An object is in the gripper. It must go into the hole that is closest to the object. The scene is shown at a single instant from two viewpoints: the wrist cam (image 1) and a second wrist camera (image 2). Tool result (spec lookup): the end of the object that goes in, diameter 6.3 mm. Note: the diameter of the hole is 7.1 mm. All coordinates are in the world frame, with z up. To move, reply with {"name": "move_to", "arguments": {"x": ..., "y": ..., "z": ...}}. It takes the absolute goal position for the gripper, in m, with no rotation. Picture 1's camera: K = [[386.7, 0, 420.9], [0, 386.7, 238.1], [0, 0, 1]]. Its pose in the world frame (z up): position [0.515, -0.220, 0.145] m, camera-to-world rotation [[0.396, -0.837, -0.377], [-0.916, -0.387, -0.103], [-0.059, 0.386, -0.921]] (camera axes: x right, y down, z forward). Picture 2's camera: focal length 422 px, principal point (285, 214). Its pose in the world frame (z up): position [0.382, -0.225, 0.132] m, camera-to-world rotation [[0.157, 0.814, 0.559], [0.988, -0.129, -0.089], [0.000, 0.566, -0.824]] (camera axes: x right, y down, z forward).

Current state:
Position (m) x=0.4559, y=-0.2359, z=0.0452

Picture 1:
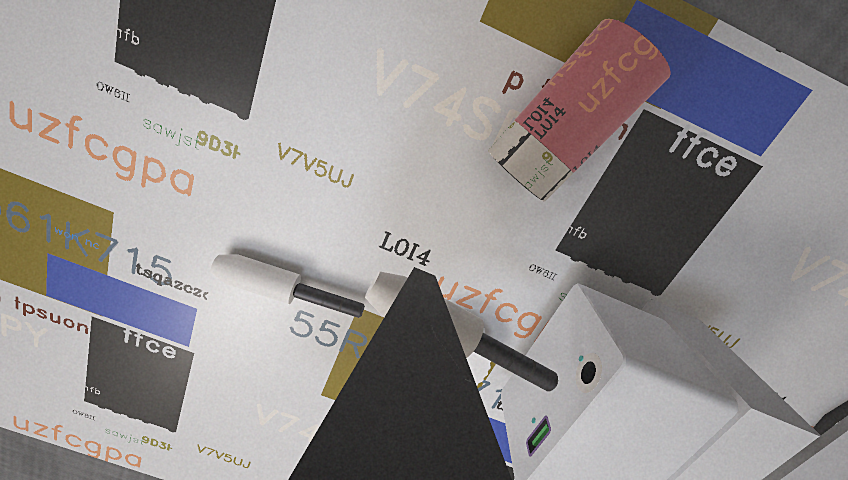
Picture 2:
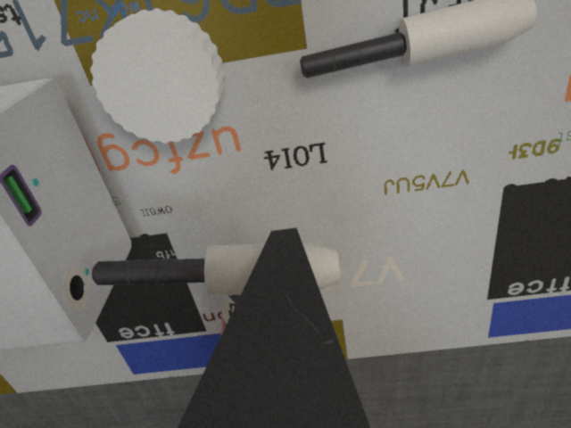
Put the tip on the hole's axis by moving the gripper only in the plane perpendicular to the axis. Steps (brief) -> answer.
Now at x=0.4559, y=-0.2359, z=0.0452
Move by x=0.0064, y=0.0000, z=-0.0027
x: 0.4559 + 0.0064 = 0.4623
y: -0.2359 + 0.0000 = -0.2359
z: 0.0452 - 0.0027 = 0.0425
So: {"name": "move_to", "arguments": {"x": 0.4623, "y": -0.2359, "z": 0.0425}}
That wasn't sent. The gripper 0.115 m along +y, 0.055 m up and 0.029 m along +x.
{"name": "move_to", "arguments": {"x": 0.4849, "y": -0.1209, "z": 0.1002}}
